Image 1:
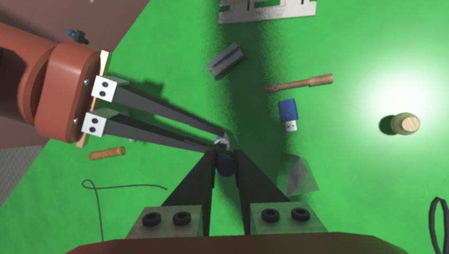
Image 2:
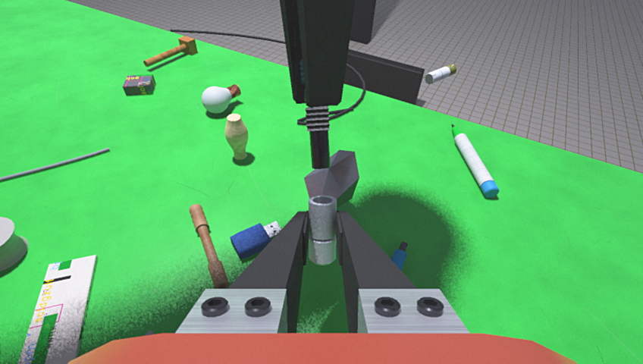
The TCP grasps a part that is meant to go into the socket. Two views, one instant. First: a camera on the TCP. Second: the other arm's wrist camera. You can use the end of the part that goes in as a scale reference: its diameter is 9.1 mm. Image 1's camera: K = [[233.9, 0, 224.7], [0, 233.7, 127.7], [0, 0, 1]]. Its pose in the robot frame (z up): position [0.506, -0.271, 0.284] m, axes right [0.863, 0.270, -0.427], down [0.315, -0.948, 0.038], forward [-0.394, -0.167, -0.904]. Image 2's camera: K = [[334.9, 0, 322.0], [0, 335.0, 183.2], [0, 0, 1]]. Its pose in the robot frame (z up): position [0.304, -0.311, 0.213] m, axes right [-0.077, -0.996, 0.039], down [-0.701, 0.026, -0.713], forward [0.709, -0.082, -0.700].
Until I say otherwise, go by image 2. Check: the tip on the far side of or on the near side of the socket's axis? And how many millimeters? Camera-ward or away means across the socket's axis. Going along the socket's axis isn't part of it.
near side, 5.1 mm
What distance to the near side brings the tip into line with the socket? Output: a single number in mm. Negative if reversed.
-5.1
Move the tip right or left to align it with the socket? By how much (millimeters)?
right, 0.6 mm
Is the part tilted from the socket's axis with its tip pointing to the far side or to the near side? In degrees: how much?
near side, 9 deg
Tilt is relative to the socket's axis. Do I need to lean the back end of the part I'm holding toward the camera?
Yes.
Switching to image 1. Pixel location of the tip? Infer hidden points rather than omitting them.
(216, 148)
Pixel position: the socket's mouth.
(221, 145)
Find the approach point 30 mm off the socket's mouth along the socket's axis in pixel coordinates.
(221, 155)
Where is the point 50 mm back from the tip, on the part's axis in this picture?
(227, 167)
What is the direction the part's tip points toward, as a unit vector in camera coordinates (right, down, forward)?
[-0.18, -0.17, 0.97]
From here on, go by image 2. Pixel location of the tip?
(321, 167)
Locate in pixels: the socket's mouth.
(322, 200)
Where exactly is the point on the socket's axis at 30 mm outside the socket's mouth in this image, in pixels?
(322, 142)
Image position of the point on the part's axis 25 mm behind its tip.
(317, 115)
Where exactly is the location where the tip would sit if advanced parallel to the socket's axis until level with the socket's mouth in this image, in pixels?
(321, 203)
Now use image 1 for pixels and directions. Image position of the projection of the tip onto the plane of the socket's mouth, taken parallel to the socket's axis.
(217, 143)
